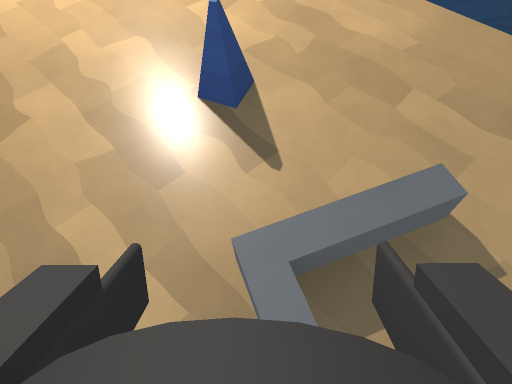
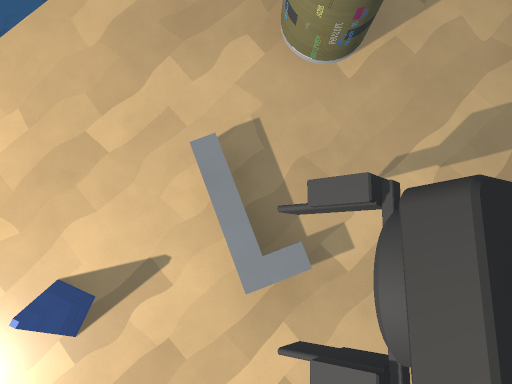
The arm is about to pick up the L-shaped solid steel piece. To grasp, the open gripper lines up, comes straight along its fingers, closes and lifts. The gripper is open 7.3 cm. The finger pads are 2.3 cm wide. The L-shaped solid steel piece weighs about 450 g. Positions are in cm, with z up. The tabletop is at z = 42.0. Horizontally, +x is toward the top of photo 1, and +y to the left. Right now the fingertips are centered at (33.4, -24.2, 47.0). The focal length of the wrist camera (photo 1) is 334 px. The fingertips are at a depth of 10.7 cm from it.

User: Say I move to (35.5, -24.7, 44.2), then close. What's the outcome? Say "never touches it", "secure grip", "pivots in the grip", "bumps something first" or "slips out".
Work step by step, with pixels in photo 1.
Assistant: Open fingertips: (187, 248) and (359, 247)
Their height above the table: 2.2 cm
Way in: clear.
The fingers overlap it by 1.6 cm from their tips.
Width at the pads: 3.6 cm
Once gripped, the pads press on it about 30° from head-on.
Weight: about 450 g
Center of mass: (335, 241)
That's more twist than the pads can resist.
Answer: pivots in the grip

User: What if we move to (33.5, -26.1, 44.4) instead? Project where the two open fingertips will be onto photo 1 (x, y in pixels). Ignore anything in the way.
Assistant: (215, 292) and (405, 292)

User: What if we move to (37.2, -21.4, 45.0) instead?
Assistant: (112, 205) and (279, 203)

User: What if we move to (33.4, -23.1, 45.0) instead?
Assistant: (134, 292) and (330, 292)

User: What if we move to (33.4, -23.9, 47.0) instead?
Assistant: (138, 272) and (364, 271)
